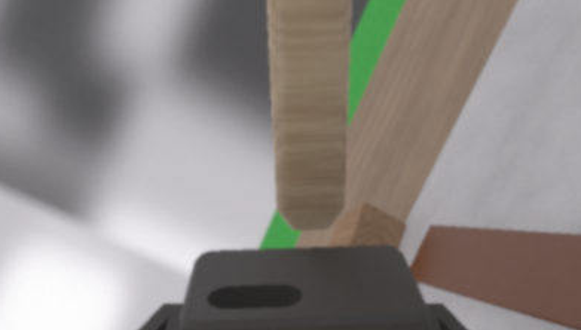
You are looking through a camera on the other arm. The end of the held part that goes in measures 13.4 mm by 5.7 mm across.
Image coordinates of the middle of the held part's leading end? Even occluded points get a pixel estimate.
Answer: [310, 226]

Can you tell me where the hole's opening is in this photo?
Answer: [254, 296]

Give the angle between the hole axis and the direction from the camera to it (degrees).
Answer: 60°

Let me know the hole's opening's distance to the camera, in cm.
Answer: 8.6 cm

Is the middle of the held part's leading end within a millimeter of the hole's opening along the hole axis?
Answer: Yes

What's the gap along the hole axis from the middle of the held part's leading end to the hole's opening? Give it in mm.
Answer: 0 mm

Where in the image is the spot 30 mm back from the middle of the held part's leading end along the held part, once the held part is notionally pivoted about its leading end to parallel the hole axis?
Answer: [309, 57]

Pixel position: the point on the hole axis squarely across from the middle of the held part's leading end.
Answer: [254, 295]

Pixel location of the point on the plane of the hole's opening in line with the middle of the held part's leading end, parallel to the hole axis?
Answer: [311, 227]

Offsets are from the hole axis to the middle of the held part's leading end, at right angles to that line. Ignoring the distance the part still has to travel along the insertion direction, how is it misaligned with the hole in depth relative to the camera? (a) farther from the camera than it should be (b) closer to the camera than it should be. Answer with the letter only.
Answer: a

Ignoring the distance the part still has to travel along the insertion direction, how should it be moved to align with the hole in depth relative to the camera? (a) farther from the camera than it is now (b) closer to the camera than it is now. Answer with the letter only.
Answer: b

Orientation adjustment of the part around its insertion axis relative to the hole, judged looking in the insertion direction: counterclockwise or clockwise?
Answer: clockwise

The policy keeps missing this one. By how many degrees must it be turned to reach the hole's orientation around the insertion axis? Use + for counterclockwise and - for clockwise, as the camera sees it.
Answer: -3°
